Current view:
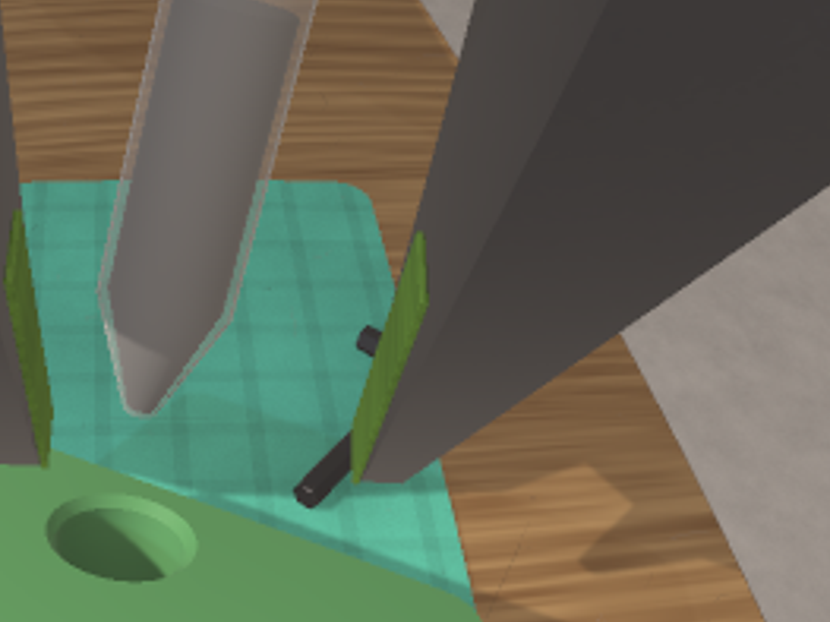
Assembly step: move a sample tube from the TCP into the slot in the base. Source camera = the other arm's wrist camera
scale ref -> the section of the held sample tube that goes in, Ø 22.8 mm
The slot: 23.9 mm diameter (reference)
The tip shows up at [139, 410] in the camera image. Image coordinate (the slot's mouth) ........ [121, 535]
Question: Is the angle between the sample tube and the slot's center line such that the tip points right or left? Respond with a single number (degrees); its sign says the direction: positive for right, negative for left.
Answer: -3
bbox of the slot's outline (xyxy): [56, 499, 186, 574]
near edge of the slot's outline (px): [115, 573]
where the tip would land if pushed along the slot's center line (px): [120, 530]
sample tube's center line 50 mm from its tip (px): [205, 133]

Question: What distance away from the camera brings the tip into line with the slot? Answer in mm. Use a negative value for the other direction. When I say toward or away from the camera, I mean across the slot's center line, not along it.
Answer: -1.5
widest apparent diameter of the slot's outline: 130 px
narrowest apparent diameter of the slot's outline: 73 px
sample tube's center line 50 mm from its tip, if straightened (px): [185, 131]
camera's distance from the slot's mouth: 22.4 cm
